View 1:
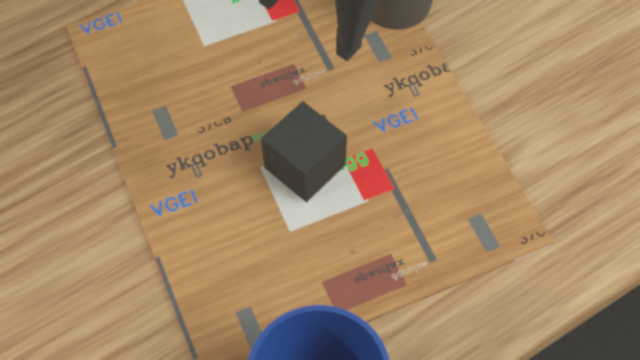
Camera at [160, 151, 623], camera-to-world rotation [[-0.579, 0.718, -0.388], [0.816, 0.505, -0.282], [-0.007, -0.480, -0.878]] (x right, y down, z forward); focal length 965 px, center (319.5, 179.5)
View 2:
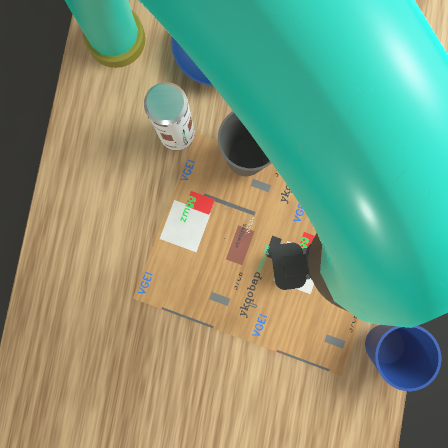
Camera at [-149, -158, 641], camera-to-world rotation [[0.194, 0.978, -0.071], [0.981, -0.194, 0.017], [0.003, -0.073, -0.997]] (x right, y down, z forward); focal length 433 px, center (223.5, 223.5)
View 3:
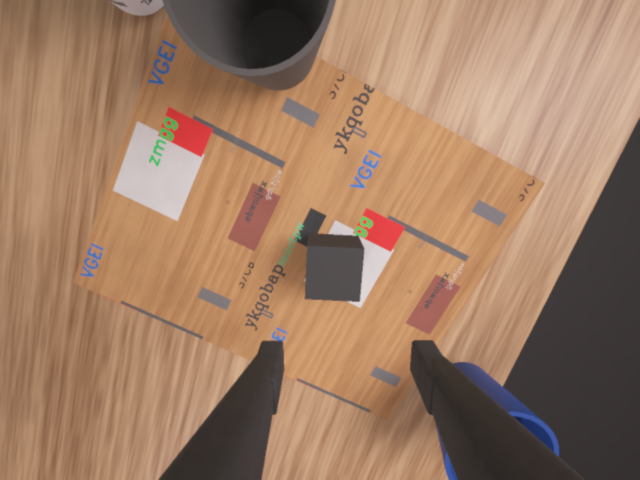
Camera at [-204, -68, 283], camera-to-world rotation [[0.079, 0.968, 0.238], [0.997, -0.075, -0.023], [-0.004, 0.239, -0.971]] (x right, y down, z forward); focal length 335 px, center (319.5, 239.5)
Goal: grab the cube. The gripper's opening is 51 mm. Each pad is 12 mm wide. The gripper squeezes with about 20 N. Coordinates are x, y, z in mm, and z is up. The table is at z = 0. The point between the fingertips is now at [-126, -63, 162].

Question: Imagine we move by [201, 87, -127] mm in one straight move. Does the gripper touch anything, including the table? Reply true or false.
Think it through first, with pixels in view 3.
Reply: Path of the gripper's tip: [347, 355] to [445, 465]
Height above the table: 162 mm to 36 mm
After 219 mm, a finger hits the cup at [469, 465].
Answer: true

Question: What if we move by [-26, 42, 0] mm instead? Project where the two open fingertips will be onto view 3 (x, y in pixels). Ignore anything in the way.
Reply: [385, 289] and [518, 288]

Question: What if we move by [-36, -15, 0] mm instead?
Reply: [234, 275] and [368, 275]
